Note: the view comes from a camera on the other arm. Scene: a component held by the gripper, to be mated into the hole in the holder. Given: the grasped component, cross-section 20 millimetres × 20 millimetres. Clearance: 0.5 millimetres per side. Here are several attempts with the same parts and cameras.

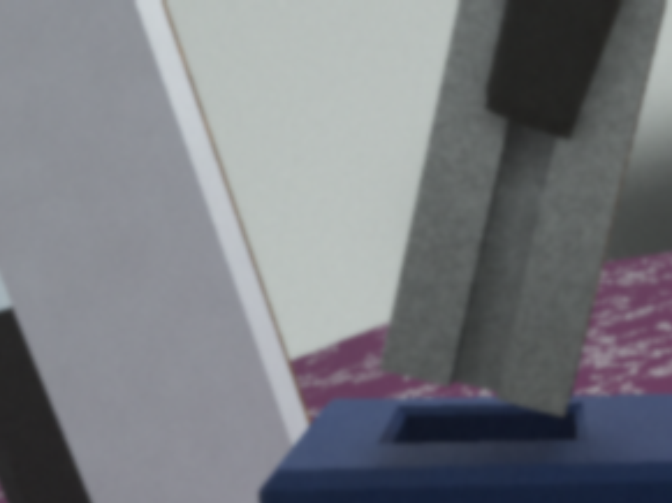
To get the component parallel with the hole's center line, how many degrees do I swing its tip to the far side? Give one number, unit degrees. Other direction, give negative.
2
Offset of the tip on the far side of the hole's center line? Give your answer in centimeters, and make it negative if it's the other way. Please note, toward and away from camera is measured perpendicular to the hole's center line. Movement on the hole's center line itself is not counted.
-0.67
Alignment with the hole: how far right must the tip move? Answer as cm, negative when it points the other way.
0.04

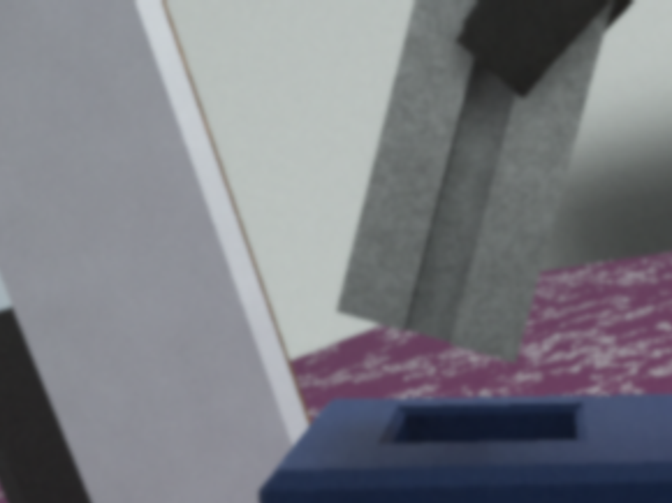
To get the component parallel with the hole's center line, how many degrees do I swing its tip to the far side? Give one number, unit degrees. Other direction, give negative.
6
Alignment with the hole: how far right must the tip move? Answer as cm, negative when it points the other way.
0.60

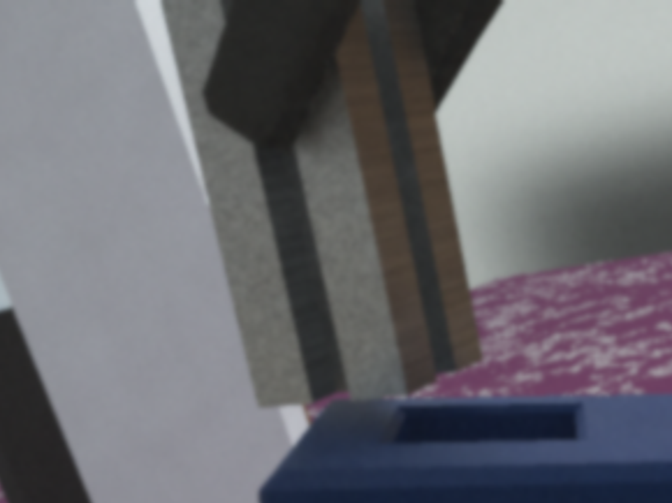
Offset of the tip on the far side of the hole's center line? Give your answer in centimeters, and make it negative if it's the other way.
0.92
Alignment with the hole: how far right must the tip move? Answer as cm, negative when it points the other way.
1.30

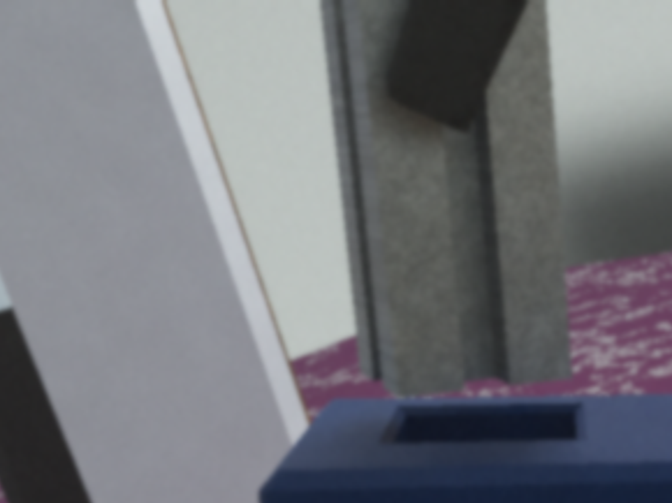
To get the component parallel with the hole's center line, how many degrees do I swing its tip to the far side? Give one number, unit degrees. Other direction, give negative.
0
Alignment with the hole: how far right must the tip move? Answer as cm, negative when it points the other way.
0.25

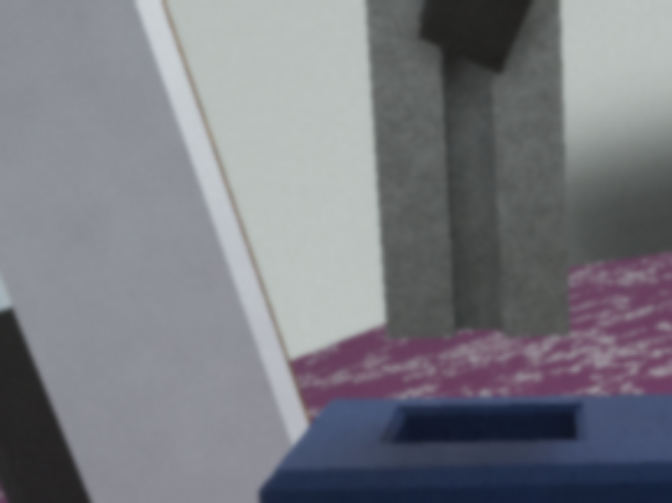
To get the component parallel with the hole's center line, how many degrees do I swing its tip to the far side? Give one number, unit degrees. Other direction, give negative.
0
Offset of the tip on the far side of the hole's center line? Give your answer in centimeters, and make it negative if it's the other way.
0.00
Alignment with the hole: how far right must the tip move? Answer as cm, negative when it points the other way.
0.00
